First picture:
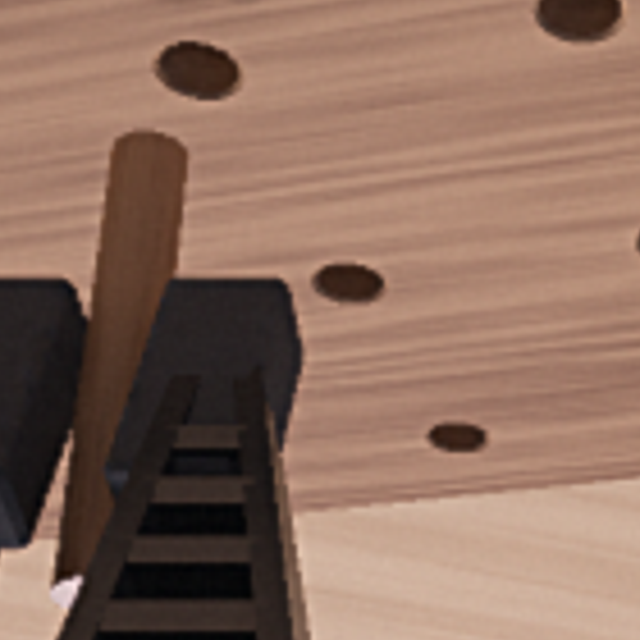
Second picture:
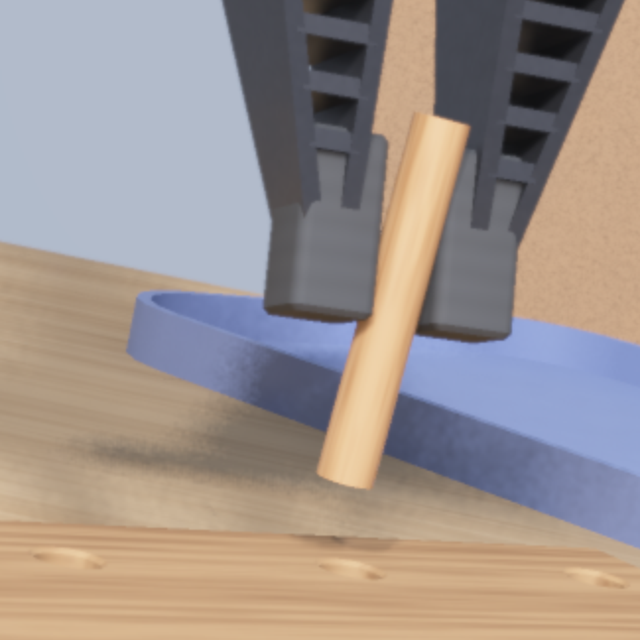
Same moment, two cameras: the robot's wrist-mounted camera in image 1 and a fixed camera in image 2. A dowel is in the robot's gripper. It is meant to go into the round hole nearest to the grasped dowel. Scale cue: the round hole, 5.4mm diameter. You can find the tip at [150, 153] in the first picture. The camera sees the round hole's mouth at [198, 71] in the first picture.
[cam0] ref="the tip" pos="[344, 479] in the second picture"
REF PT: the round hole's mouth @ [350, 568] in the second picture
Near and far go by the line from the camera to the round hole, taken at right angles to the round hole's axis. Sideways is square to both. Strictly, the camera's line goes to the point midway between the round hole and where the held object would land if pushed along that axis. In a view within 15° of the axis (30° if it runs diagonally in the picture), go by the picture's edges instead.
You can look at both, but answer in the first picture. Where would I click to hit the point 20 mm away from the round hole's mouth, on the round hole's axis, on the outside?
[146, 322]

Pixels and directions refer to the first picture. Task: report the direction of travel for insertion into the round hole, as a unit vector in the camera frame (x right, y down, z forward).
[0.00, -0.83, 0.55]

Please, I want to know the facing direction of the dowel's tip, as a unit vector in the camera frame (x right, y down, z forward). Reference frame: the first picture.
[-0.08, -0.83, 0.55]

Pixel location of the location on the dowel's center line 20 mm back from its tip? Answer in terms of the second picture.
[407, 245]

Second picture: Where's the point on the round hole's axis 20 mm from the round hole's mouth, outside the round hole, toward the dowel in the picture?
[396, 332]

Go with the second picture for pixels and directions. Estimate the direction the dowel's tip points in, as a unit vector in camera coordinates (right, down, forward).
[-0.26, 0.97, -0.02]

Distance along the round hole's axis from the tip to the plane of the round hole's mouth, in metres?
0.007 m

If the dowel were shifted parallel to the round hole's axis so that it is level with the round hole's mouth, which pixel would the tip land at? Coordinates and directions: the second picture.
[328, 565]

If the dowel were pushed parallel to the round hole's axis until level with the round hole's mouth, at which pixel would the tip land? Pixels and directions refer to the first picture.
[169, 69]

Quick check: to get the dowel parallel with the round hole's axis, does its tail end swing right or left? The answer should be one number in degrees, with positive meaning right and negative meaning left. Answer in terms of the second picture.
-4

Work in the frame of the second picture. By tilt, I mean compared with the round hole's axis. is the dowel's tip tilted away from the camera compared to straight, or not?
no

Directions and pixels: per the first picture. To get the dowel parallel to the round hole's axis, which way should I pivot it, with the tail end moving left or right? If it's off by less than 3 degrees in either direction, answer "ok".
Left

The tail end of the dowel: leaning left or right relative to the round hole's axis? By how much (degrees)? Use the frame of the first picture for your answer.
4 degrees right
